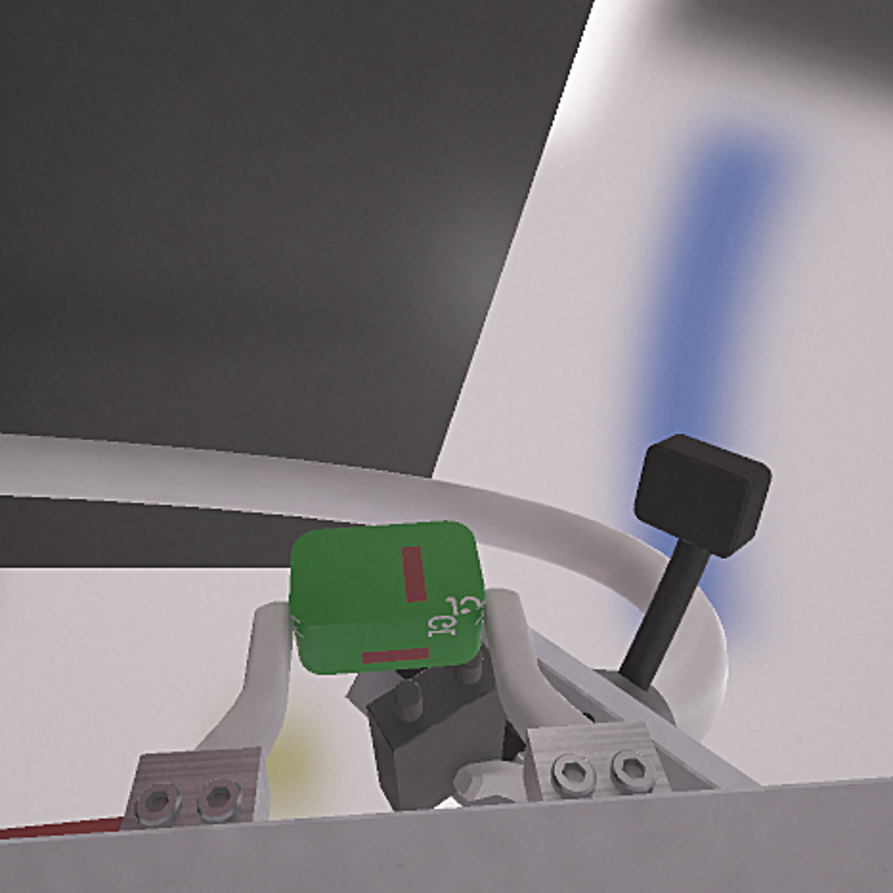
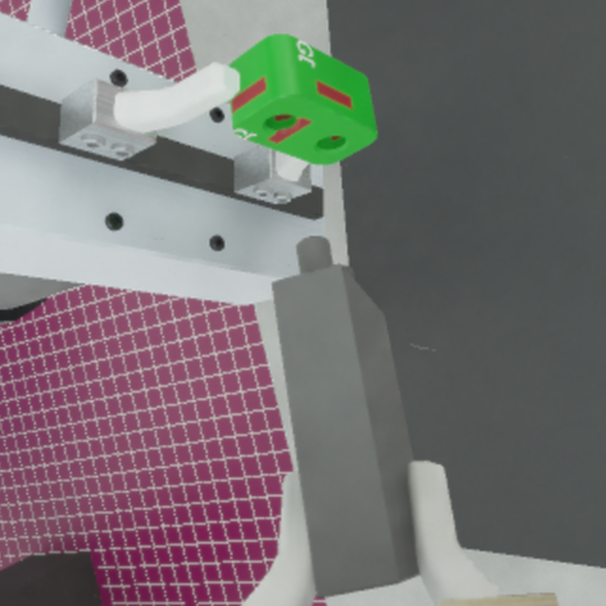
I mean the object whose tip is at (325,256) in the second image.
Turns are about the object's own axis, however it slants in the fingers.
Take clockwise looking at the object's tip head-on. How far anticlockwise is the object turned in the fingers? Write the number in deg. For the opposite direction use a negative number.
-14
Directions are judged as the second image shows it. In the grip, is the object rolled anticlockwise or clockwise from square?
anticlockwise
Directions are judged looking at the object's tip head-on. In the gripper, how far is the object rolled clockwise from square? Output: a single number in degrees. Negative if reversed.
14
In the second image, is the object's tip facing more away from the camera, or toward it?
away
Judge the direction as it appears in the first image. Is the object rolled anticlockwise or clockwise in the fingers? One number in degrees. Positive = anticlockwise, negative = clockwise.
-14
